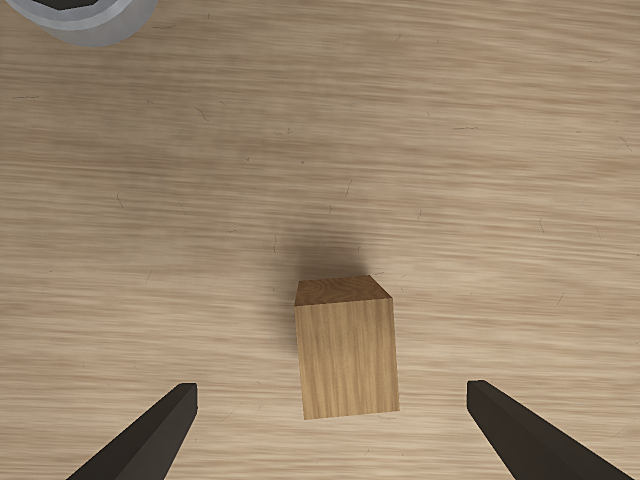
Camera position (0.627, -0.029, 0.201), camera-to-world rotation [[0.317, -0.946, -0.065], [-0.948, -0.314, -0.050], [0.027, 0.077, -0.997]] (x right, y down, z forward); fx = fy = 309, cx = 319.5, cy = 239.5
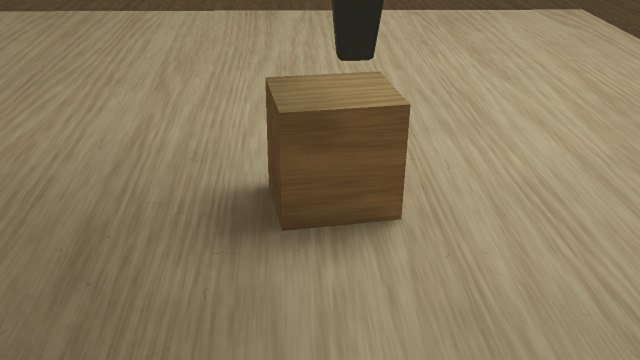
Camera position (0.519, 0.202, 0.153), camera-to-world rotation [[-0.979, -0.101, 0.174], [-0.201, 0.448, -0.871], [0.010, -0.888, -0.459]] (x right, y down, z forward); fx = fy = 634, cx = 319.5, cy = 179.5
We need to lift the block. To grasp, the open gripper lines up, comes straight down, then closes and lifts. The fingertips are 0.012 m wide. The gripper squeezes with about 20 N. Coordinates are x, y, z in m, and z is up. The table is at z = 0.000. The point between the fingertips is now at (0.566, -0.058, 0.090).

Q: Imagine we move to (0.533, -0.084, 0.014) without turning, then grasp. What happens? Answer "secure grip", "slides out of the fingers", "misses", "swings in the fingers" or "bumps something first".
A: slides out of the fingers

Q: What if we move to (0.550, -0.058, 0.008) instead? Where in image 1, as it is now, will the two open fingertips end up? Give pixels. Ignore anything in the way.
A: (237, 344) and (394, 343)

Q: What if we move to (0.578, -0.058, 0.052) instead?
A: (233, 329) and (436, 328)
